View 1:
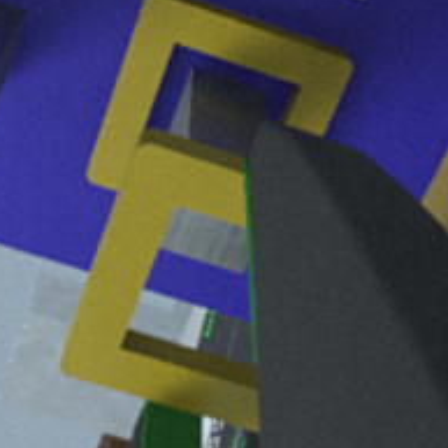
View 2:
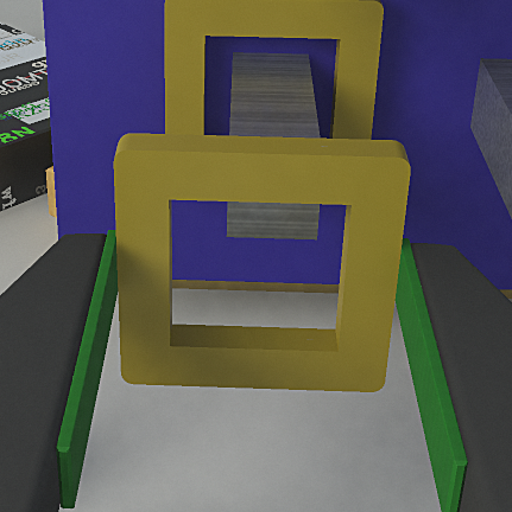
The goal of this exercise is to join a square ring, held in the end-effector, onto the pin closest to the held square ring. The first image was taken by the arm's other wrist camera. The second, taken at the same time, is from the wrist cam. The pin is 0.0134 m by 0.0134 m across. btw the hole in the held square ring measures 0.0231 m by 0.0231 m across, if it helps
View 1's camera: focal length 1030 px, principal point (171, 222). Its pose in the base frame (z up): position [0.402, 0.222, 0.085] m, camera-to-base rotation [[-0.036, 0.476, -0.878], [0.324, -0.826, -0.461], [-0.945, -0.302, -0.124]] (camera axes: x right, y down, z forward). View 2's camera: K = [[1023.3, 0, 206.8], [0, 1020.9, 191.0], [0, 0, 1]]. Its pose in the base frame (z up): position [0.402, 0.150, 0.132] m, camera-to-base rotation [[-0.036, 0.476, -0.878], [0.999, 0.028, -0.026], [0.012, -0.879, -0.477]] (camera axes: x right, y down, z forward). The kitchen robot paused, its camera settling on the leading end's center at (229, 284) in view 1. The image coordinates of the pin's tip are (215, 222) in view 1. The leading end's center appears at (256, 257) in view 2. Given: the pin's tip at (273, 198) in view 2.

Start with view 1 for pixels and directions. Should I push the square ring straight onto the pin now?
Yes. It's lined up and straight, so guide it straight on.
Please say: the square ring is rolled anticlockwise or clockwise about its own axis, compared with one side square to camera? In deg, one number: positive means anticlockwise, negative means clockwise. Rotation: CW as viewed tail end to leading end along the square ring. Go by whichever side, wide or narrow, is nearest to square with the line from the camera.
-22
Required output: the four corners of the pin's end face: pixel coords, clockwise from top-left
(187, 168), (276, 197), (242, 274), (156, 246)
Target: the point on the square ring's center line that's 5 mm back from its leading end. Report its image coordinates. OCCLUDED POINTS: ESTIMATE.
(230, 305)
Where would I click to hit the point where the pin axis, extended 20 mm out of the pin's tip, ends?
(215, 298)
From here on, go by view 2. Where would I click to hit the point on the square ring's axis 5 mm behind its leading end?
(256, 277)
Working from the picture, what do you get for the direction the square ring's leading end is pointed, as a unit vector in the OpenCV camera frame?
[0.04, -0.48, 0.88]
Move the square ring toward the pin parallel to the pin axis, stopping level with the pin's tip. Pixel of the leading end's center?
(256, 215)
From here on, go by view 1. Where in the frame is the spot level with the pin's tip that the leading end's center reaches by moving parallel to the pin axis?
(228, 242)
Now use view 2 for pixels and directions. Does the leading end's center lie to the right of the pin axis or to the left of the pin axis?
Left
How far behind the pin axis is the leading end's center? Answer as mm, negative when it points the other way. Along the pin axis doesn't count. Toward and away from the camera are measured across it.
3
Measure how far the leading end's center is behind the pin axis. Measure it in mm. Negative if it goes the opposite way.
3
